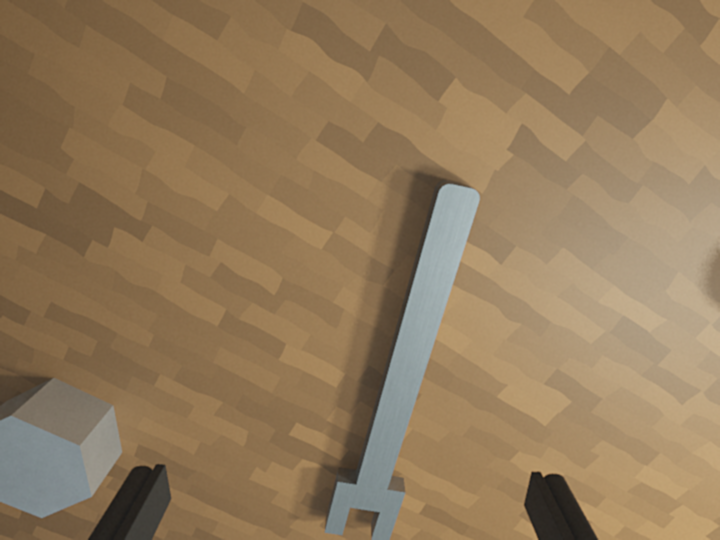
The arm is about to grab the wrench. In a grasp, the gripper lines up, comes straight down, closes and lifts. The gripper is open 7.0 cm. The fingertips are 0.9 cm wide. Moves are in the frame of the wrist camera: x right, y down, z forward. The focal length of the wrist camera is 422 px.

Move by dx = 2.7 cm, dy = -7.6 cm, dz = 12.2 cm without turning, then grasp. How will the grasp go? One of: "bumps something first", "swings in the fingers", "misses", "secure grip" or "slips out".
swings in the fingers

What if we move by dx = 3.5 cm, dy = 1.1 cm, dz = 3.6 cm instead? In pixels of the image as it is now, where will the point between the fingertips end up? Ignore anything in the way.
(477, 457)

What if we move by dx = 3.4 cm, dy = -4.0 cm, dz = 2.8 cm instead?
(479, 275)

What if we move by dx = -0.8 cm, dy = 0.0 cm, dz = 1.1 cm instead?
(315, 458)

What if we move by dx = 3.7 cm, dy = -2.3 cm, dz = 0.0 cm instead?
(535, 366)

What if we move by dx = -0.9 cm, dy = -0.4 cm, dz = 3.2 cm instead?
(320, 410)

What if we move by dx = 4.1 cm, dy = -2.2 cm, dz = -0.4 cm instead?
(564, 378)

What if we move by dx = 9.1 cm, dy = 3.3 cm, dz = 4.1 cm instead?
(662, 525)
